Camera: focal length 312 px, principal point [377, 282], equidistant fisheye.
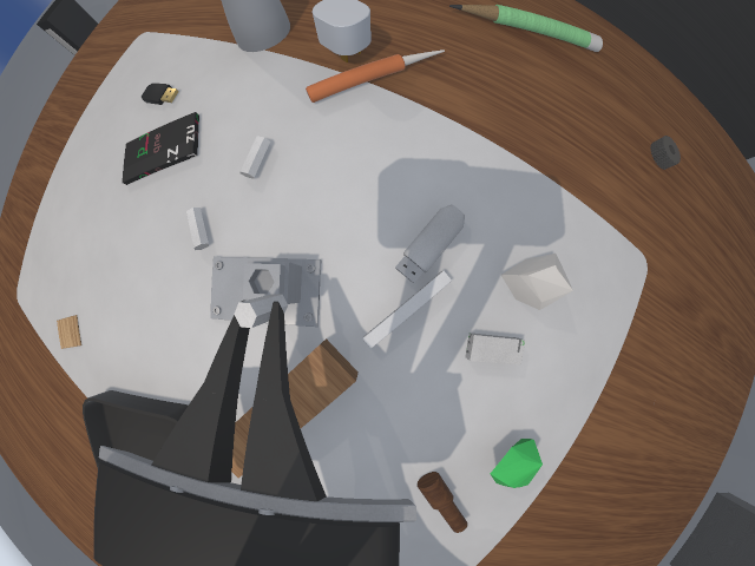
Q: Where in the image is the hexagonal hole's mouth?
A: [261, 281]

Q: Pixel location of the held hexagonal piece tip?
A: [277, 304]

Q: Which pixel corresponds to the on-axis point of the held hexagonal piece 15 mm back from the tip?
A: [260, 310]

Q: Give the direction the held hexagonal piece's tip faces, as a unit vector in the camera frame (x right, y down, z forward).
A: [0.22, -0.10, 0.97]

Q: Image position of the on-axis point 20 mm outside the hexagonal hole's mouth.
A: [244, 279]

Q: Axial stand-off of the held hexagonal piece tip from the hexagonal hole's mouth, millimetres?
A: 1 mm

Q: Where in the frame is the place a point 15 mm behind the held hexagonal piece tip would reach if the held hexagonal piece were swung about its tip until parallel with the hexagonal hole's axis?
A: [266, 305]

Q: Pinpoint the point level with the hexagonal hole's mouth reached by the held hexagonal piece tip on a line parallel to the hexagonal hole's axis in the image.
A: [278, 304]

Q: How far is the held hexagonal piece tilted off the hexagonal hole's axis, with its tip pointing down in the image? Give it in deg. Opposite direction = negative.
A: -7

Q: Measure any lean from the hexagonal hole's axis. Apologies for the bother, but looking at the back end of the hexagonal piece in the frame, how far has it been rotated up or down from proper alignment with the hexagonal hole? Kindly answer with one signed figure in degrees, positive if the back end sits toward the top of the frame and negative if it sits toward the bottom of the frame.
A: -7°

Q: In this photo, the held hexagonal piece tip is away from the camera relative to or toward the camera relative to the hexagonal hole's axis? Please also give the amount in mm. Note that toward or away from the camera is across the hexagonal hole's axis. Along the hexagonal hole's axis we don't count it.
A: toward, 9 mm

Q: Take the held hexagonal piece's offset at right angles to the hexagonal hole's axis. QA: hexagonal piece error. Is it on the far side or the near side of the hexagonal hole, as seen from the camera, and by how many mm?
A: Near side, 9 mm

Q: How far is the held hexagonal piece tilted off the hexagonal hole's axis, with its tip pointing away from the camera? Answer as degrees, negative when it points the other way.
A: -13

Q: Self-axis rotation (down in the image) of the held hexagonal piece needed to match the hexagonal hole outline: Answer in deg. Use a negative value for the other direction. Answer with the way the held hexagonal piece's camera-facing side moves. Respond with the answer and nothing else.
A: 2
